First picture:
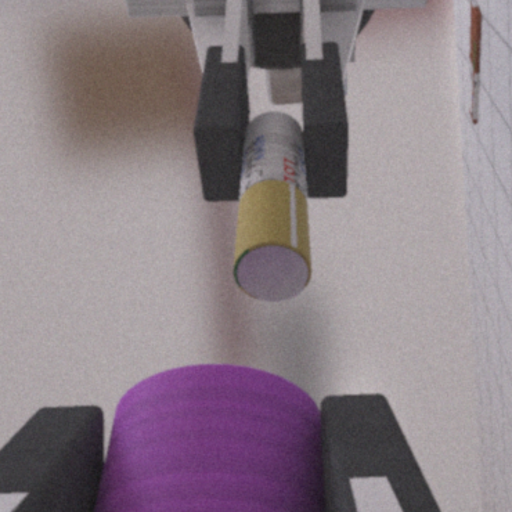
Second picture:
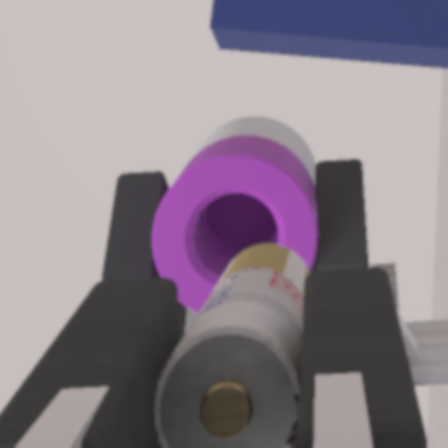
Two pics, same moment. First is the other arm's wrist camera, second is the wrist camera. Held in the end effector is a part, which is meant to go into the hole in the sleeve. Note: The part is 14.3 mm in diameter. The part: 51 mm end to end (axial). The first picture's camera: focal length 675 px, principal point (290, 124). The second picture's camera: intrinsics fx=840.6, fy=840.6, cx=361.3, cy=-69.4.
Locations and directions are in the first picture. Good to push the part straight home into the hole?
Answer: No. Tilt the part's rear end 8 deg towards the camera, pivoting on its tip. Move the part 7.6 mm left and 0.9 mm away from the camera. Then guide it straight in.
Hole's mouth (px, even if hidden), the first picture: (219, 421)
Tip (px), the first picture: (272, 274)
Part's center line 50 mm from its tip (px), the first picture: (274, 136)
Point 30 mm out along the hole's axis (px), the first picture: (231, 265)
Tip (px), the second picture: (267, 292)
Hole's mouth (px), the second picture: (235, 238)
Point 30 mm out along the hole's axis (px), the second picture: (215, 299)
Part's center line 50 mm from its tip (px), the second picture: (227, 407)
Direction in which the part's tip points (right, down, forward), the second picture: [-0.03, 0.20, 0.98]
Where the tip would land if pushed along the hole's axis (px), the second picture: (276, 237)
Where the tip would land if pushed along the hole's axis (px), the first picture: (270, 419)
